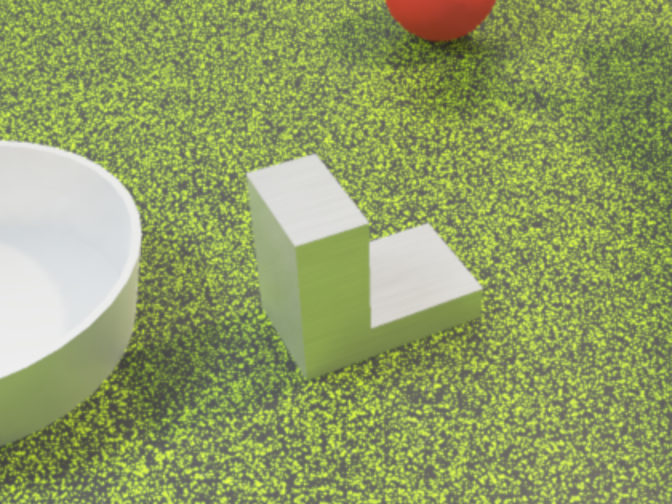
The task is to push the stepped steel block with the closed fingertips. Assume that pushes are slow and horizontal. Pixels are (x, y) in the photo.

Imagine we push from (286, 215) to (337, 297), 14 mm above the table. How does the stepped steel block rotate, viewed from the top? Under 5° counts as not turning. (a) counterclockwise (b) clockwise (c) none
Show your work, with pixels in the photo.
In the photo, it goes mostly down.
The center of mass is at (339, 274). Projected to the push's height, it's at (340, 299).
The push's line passes through the center of mass.
Pushing down, through the center of mass, slides it with almost no turn.
Answer: c
